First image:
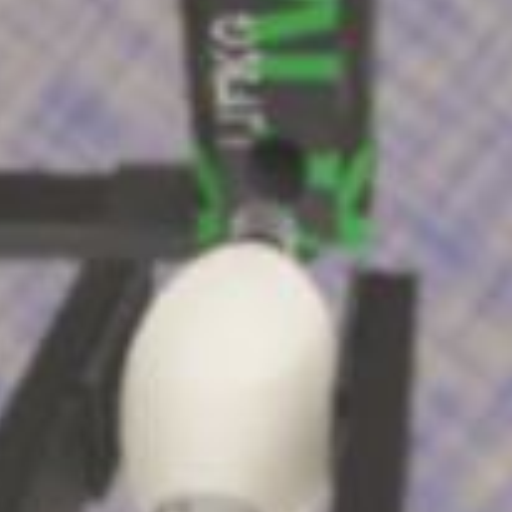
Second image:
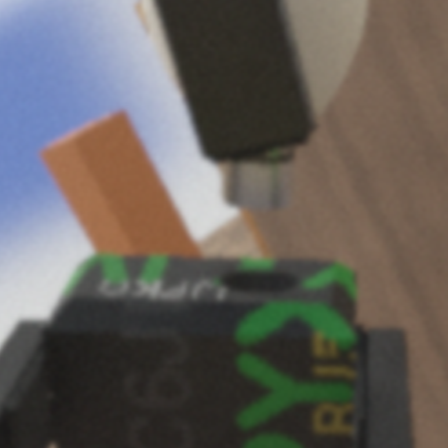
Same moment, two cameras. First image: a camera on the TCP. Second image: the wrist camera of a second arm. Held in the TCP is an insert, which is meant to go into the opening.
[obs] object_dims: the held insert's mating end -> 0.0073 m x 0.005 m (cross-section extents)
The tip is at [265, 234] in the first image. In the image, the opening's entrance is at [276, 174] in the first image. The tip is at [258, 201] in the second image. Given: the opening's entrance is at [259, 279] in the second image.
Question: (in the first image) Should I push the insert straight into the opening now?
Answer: Yes. It's lined up and straight, so slide it straight in.
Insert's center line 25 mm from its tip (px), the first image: [226, 448]
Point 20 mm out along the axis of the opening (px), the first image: [248, 323]
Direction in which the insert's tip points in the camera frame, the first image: [0.03, -0.65, 0.76]
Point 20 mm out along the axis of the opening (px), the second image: [256, 87]
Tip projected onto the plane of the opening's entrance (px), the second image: [259, 279]
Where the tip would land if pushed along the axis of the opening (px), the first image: [276, 174]
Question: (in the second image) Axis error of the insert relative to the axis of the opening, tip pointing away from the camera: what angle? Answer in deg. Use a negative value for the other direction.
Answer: 0
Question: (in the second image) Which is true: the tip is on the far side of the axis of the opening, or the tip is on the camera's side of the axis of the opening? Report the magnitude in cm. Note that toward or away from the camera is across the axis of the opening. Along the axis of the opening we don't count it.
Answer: 0.0 cm
